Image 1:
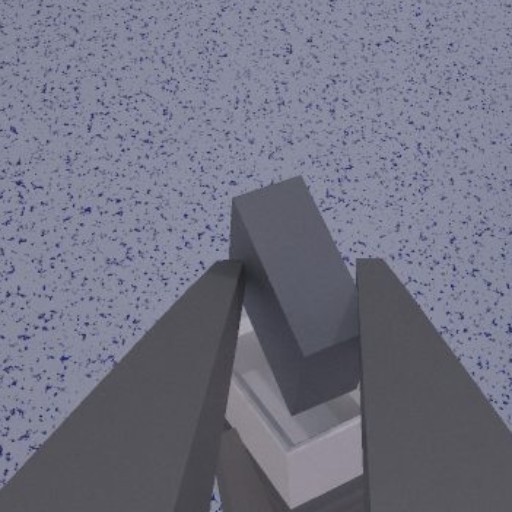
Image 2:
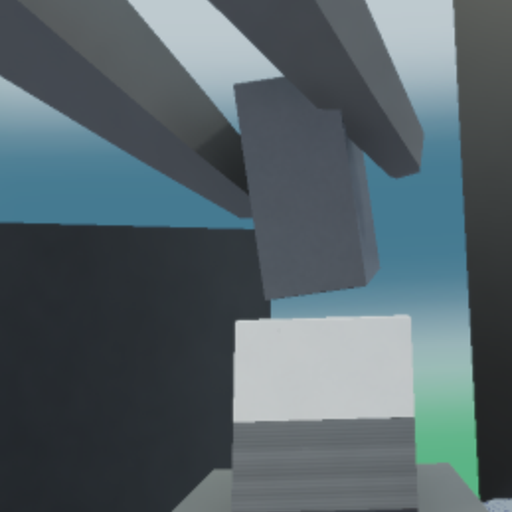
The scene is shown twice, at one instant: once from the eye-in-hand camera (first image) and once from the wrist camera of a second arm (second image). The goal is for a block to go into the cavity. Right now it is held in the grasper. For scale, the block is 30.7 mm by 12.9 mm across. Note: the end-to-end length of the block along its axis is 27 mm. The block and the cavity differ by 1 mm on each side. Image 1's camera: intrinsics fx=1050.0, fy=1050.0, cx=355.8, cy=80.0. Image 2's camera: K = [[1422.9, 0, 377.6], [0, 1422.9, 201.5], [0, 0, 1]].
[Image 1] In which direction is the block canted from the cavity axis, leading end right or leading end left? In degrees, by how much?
Left, 6°
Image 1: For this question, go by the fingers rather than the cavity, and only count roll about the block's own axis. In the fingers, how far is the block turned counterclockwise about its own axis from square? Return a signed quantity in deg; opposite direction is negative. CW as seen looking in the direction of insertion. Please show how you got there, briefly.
Across its leading end, its midline runs from (258, 340) to (321, 315)
Square in the fingers, that would run from (255, 326) to (324, 329)
So it's rolled about 24° counterclockwise
Answer: 24
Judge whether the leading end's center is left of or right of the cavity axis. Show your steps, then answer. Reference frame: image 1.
Leading end at (290, 327), cavity at (287, 368)
Gap along the axis ≈ 11.9 mm
Pushed straight in, it lands at (294, 377)
Its miss has a component of 6.1 px right
Scale that way ≈ 5.22 px/mm
Offset = 6.1 / 5.22 = 1.2 mm
Answer: Right
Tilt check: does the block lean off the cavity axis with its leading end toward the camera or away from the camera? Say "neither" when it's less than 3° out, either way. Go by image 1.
Away
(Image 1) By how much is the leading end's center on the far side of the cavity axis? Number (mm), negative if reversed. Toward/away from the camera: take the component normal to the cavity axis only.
-2.7
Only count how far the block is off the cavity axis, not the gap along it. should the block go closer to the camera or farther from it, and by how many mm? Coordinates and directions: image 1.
farther from the camera, 2.7 mm
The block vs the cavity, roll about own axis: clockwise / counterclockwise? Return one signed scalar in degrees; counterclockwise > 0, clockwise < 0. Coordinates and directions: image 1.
-5
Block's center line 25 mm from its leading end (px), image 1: (301, 267)
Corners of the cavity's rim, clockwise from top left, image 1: (216, 336), (281, 311), (364, 403), (294, 436)
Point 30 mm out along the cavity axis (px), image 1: (277, 238)
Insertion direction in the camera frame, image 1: [0.03, 0.90, 0.43]
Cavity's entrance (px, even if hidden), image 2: (329, 373)
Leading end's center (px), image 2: (327, 283)
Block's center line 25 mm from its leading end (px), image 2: (300, 101)
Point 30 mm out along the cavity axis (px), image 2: (327, 176)
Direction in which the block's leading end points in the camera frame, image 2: [0.15, 0.99, 0.02]
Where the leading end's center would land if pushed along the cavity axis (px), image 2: (328, 365)
